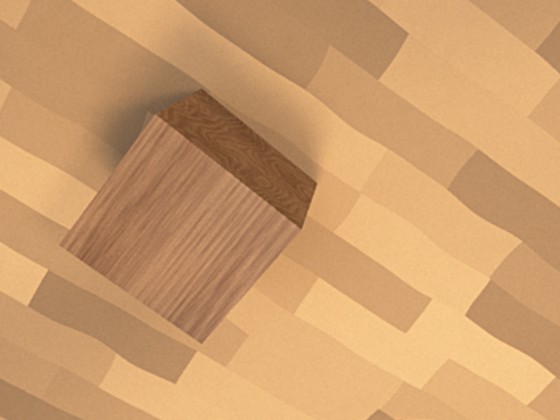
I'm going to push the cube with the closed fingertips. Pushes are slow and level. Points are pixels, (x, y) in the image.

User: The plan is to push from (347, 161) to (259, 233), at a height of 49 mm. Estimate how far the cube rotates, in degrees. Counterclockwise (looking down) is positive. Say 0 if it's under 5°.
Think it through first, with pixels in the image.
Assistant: In the image, it goes mostly left.
The center of mass is at (201, 211). Projected to the push's height, it's at (186, 229).
The push's line passes below the center of mass.
Pushing left, below the center of mass, turns it clockwise.
Answer: -23
